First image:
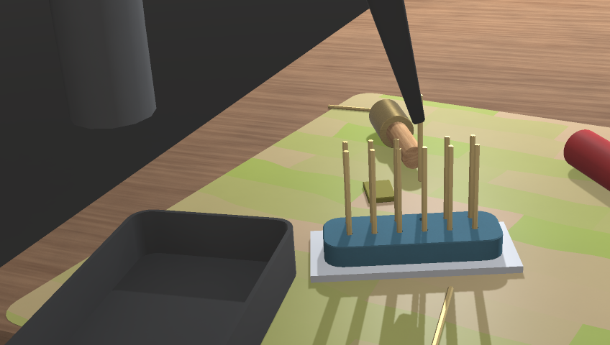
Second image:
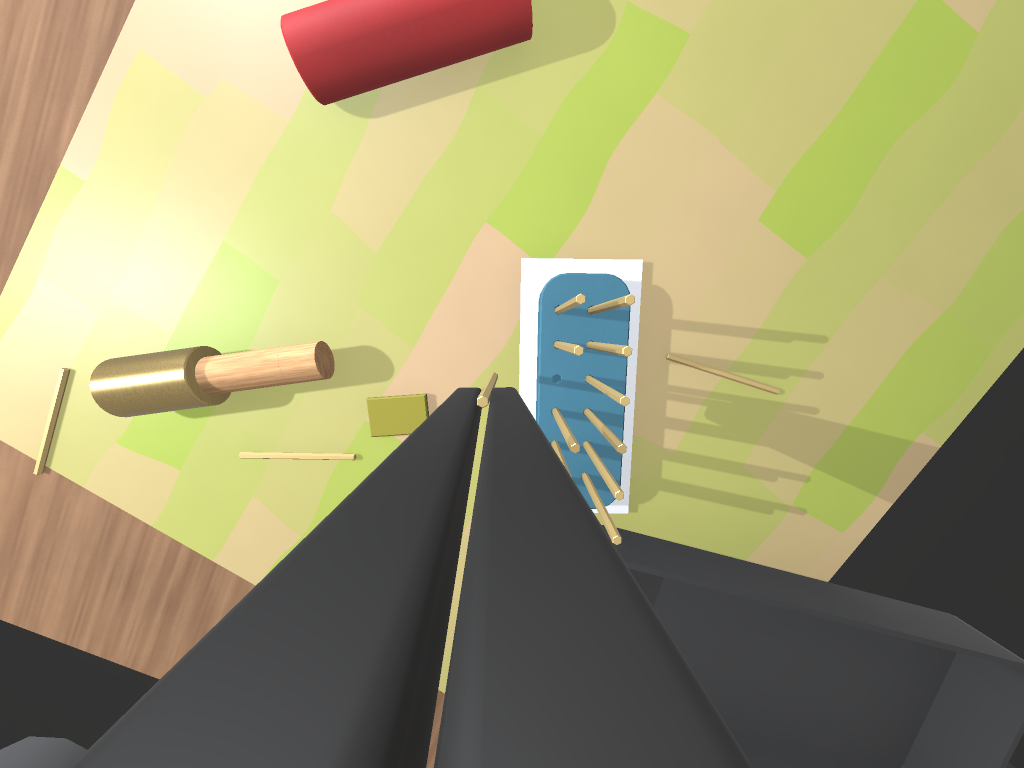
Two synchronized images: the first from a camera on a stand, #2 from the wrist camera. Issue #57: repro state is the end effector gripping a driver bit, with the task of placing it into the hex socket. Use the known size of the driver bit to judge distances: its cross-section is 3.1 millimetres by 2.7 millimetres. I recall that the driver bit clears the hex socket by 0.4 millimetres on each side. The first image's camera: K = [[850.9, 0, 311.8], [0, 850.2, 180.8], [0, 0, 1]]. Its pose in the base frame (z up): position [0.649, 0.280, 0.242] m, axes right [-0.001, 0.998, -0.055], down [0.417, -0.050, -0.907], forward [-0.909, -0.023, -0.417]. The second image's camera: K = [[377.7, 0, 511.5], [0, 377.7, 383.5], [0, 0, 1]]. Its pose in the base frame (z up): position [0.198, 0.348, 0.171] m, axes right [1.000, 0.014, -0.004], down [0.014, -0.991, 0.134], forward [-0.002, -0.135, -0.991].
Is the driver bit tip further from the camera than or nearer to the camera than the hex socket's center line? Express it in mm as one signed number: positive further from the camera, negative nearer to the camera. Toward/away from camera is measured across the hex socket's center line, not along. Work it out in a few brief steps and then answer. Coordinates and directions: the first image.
Tip at x=420, y=180, hex socket at x=421, y=219
Gap along the axis ≈ 12.3 mm
Pushed straight in, it lands at x=420, y=199
Its miss has a component of 19.4 px further from the camera
Scale that way ≈ 0.77 px/mm
Offset = 19.4 / 0.77 = 25.2 mm
Answer: +25.2

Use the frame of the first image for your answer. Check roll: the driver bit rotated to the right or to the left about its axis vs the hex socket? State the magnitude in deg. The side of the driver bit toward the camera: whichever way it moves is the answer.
Hard to tell from this view: somewhere between 22° left and 10° right. A closer look or another angle would help.
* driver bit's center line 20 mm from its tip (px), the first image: x=420, y=149
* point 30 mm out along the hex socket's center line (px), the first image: x=421, y=171
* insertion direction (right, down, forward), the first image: [0.05, 0.91, 0.42]
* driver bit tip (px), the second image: x=494, y=376
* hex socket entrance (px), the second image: x=556, y=378
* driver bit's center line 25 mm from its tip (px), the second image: x=490, y=385
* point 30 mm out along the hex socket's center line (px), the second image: x=567, y=389
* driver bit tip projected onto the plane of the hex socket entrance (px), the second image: x=495, y=372
